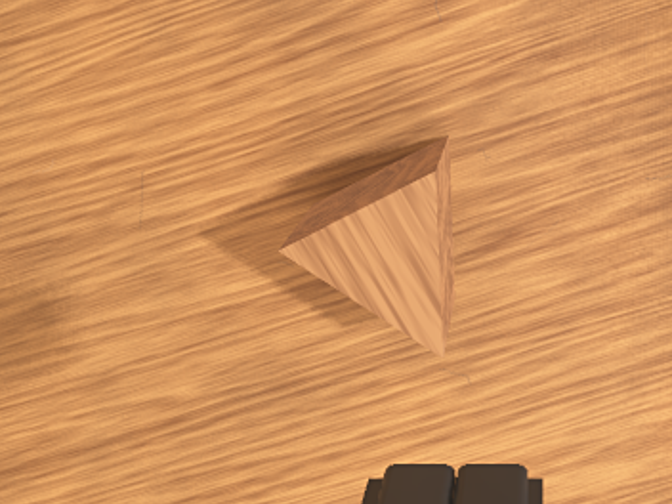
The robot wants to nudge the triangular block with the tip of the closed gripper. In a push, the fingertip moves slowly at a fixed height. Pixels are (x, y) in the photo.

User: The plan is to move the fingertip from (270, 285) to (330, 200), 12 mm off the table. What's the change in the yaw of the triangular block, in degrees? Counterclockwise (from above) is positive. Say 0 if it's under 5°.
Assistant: -41
